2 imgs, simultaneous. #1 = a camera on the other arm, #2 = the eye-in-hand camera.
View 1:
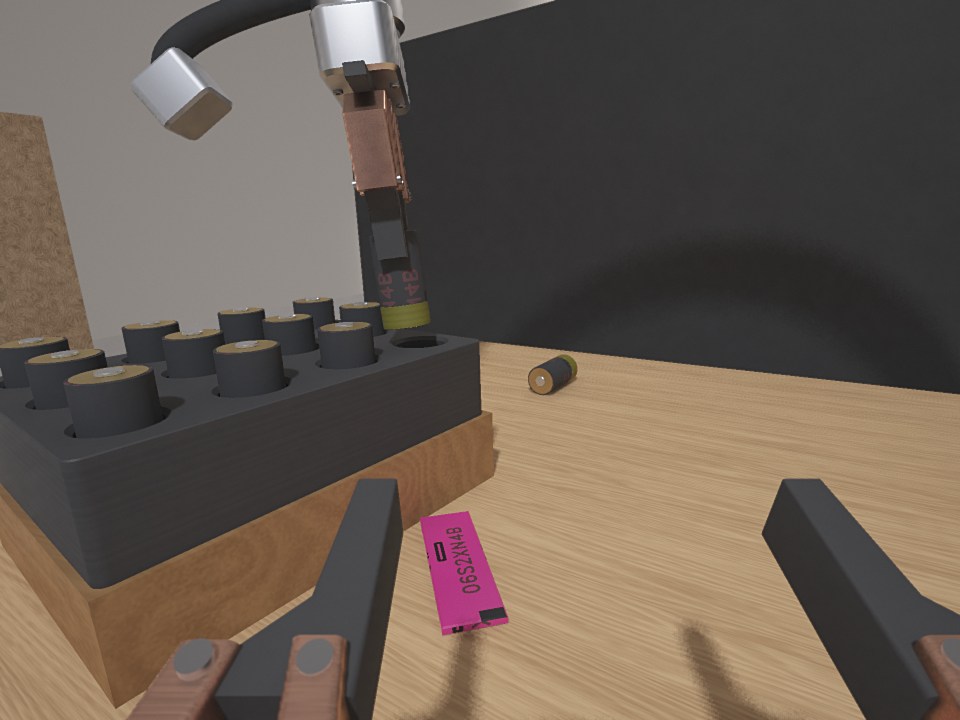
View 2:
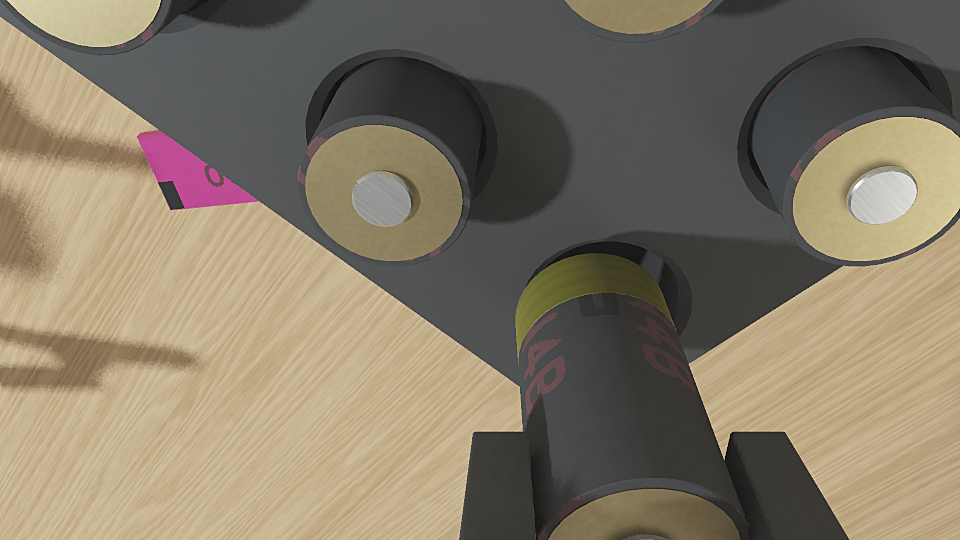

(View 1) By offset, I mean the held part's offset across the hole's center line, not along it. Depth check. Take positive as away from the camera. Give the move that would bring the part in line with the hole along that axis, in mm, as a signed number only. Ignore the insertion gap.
+3.5

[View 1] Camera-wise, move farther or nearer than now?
Farther

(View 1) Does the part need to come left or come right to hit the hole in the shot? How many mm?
Right, 6.5 mm

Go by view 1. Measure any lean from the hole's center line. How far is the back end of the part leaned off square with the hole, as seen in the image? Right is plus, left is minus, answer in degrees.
-5°

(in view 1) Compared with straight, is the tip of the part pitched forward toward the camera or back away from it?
The tip is pitched forward toward the camera.

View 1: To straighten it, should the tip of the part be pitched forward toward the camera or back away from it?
The tip should be pitched back away from the camera.

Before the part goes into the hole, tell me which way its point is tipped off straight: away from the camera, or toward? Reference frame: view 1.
Toward
